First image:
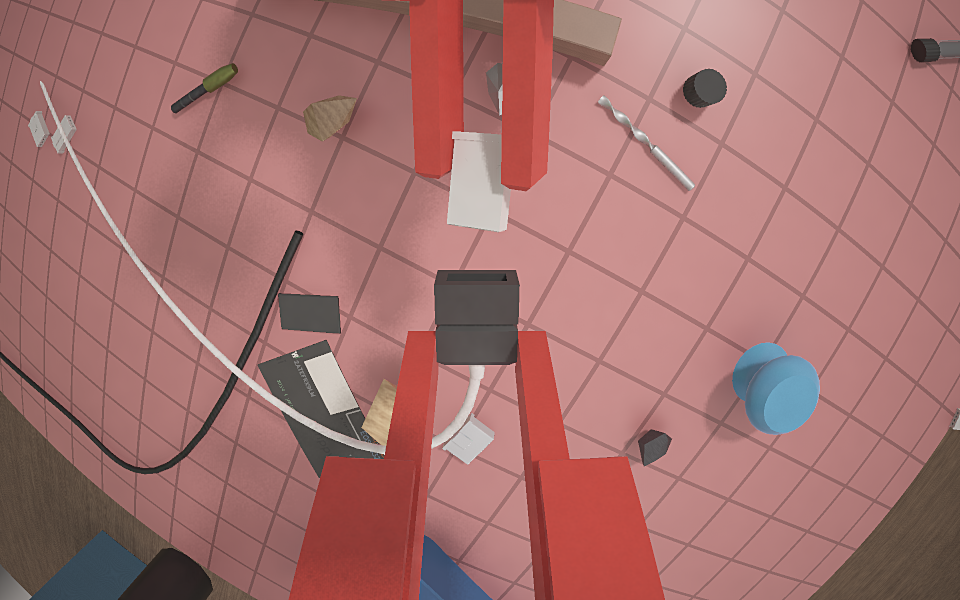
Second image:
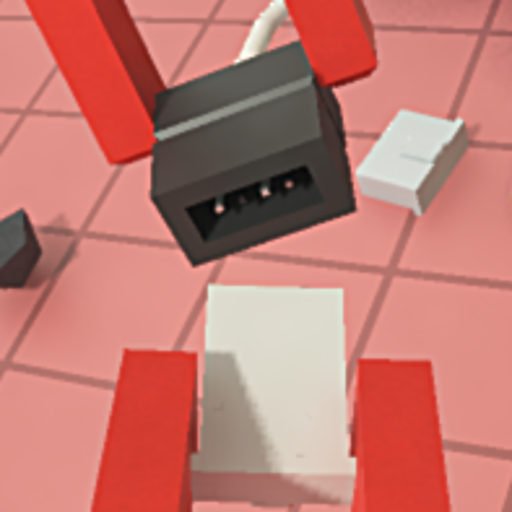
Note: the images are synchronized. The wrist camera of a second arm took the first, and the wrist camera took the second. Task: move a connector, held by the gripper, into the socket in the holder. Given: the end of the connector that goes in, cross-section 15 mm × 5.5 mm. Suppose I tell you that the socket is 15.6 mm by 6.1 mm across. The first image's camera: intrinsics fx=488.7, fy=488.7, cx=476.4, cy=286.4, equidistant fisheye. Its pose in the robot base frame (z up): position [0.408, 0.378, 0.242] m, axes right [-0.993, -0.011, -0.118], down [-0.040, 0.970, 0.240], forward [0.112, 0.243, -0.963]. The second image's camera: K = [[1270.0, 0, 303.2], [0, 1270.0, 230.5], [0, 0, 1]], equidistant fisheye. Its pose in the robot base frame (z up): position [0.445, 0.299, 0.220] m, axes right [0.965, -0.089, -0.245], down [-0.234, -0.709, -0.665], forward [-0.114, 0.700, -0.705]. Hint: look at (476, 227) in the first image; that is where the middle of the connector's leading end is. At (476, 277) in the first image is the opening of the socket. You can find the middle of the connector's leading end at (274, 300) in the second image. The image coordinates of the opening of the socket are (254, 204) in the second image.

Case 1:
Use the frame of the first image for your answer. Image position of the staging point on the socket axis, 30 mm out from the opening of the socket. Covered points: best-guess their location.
(476, 162)

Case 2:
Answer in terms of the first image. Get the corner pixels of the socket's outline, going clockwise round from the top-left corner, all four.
(447, 273), (505, 273), (507, 280), (446, 280)

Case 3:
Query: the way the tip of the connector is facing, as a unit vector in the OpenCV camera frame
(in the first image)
[-0.10, 0.96, 0.25]

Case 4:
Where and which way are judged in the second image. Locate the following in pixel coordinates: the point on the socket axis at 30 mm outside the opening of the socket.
(265, 391)

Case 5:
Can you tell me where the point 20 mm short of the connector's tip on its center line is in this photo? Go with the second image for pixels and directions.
(273, 448)

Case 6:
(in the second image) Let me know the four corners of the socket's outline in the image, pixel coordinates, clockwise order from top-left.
(183, 207), (306, 164), (324, 201), (205, 243)

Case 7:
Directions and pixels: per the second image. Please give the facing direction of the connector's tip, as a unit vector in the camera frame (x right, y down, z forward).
[-0.01, -0.73, 0.68]

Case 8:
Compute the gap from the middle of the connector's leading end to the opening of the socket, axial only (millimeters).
12 mm

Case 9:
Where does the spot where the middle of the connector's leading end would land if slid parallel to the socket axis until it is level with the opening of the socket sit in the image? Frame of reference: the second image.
(269, 230)

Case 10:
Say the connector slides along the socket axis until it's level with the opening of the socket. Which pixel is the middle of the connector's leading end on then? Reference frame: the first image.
(476, 271)

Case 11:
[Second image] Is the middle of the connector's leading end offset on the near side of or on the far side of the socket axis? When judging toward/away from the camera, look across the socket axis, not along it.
Far side

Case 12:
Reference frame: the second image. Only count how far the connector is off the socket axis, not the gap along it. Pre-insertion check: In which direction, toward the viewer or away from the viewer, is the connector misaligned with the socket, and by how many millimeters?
Away from the viewer, 4 mm

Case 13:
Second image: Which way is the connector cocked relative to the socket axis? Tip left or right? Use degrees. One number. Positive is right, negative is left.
3.5

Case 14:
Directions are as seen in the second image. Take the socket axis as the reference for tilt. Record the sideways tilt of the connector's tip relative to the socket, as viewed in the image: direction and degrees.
Right, 3.5°

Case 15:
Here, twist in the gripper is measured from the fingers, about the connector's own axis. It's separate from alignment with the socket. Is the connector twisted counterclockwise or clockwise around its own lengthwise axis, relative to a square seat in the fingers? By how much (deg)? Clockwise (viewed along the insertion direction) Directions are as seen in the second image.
Clockwise, 0.8°

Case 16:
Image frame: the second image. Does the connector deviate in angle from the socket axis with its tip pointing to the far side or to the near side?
Near side

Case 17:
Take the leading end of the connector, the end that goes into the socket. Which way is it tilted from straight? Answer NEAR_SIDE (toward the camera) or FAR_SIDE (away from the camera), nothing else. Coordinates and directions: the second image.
NEAR_SIDE

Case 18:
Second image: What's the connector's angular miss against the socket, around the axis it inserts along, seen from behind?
24.2 degrees clockwise

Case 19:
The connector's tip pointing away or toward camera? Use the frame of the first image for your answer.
toward

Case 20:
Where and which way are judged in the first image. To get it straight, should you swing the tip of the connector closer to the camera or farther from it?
farther
